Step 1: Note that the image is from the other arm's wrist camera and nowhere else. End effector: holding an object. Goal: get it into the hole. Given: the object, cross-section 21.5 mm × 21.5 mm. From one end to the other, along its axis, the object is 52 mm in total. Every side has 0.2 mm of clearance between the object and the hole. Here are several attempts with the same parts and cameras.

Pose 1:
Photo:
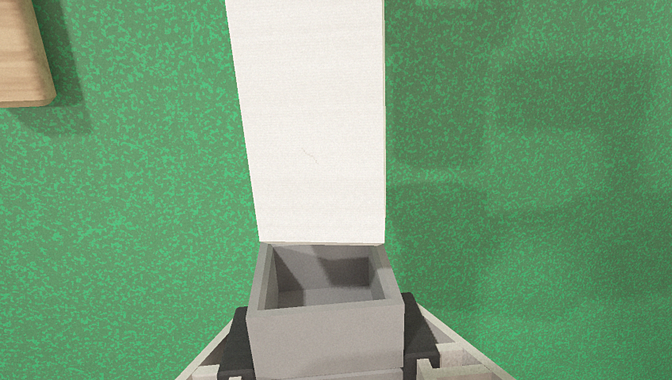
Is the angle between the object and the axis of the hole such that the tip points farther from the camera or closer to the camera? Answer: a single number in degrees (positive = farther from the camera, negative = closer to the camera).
-1.0
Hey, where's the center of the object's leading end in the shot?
x=330, y=220
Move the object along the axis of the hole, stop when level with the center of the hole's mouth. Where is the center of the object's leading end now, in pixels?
x=332, y=263
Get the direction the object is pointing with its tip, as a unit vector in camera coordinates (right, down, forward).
[0.05, 0.93, 0.38]
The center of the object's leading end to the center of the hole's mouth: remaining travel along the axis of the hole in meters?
0.0102 m

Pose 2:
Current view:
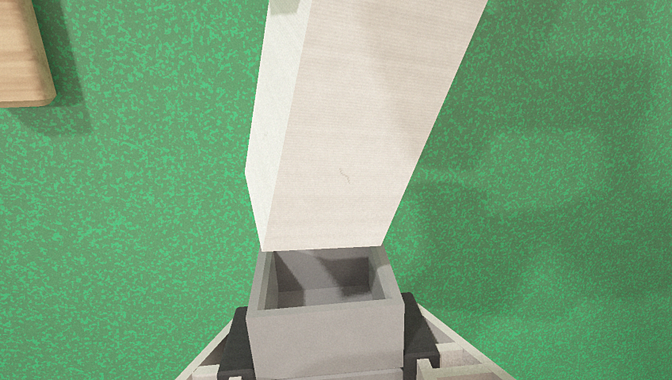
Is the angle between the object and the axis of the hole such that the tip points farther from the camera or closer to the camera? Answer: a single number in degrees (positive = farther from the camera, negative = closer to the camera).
14.4
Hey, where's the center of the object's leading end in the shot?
x=308, y=212
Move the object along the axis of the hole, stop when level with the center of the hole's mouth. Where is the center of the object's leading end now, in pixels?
x=312, y=267
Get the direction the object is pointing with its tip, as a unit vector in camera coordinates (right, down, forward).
[-0.24, 0.79, 0.57]
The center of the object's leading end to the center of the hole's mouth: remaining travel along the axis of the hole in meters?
0.0126 m

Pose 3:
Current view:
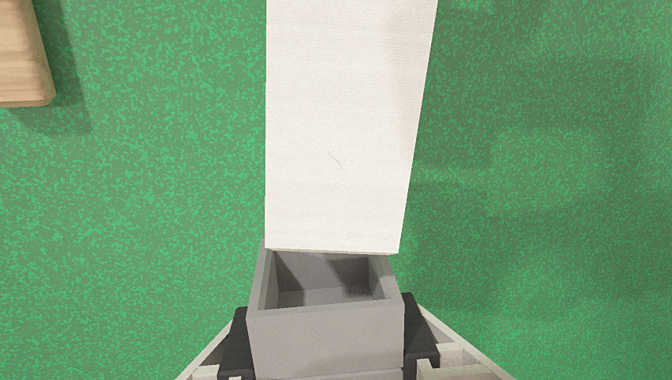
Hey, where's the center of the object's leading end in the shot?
x=329, y=225
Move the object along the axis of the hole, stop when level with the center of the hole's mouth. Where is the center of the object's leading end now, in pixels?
x=332, y=273
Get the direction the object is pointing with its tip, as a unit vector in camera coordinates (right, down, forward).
[-0.08, 0.92, 0.39]
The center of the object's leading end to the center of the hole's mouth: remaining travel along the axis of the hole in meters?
0.0109 m

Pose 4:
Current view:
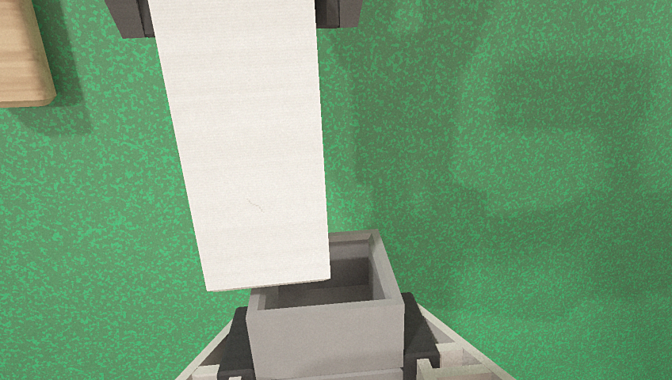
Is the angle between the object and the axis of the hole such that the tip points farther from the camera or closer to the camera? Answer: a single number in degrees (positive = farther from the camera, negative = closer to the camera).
-0.5
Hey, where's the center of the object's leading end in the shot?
x=272, y=257
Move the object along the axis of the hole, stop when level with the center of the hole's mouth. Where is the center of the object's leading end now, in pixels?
x=273, y=269
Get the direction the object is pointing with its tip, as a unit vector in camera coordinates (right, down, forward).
[0.04, 0.92, 0.38]
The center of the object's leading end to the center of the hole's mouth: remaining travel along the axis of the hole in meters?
0.0027 m

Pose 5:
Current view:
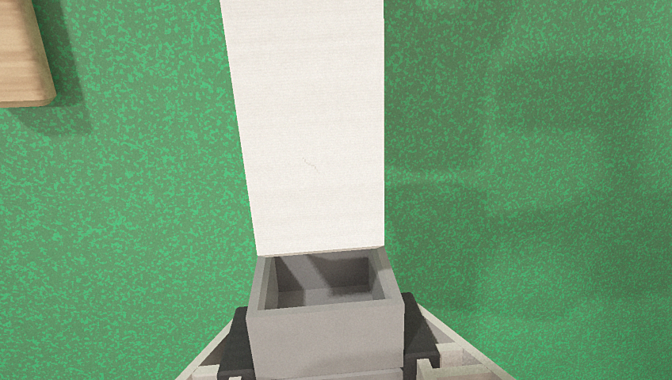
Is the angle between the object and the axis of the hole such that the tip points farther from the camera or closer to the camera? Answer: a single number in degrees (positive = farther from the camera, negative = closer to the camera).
0.0
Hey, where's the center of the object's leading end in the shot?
x=319, y=226
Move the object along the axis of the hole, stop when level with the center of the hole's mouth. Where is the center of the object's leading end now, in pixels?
x=322, y=266
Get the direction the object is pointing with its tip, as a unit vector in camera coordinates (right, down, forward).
[0.05, 0.92, 0.39]
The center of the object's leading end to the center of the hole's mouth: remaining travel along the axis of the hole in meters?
0.0092 m

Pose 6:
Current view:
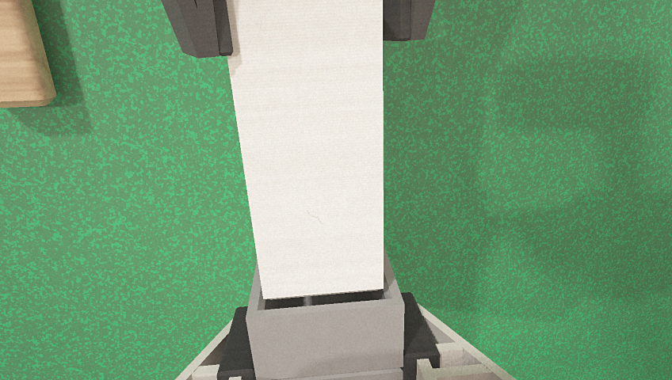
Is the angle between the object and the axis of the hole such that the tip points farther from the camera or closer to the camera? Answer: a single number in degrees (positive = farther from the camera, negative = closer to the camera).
0.1
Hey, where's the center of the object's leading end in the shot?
x=321, y=265
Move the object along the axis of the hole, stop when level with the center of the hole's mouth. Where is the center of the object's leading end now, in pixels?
x=322, y=266
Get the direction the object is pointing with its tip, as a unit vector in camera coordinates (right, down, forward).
[0.05, 0.92, 0.39]
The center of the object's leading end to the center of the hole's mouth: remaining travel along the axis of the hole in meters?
0.0002 m

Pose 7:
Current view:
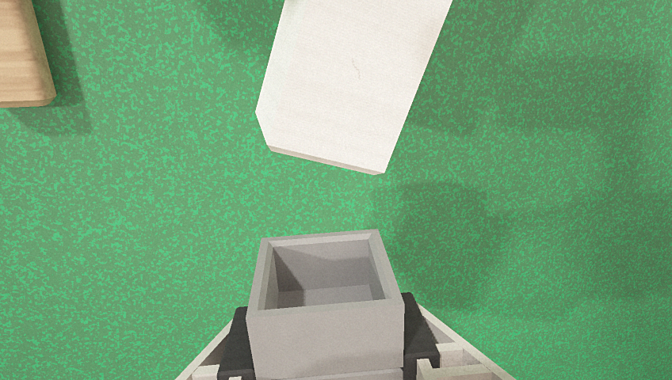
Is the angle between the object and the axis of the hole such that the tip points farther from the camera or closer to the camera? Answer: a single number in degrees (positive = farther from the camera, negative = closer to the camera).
-1.6
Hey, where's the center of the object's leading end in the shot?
x=313, y=146
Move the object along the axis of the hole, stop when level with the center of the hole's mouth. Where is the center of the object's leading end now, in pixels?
x=321, y=252
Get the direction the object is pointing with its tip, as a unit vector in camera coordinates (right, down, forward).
[-0.32, 0.89, 0.32]
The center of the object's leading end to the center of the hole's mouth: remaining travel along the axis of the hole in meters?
0.0239 m

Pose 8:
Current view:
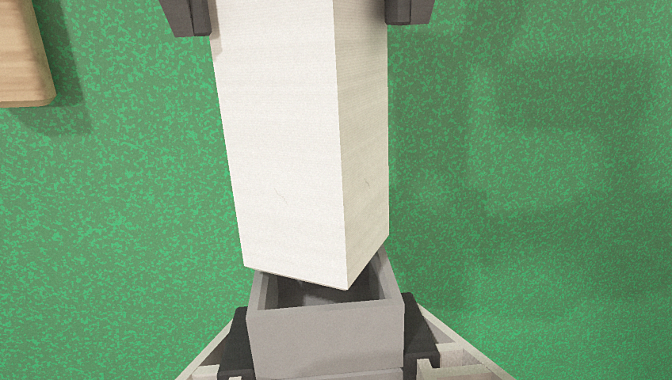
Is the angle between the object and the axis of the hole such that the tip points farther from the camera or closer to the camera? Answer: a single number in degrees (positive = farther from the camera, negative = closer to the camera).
-2.9
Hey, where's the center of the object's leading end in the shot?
x=321, y=254
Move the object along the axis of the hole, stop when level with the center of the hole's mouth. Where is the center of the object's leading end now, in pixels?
x=321, y=265
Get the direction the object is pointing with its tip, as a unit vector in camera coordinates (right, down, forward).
[0.05, 0.94, 0.34]
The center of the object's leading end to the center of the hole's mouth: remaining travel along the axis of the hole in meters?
0.0027 m
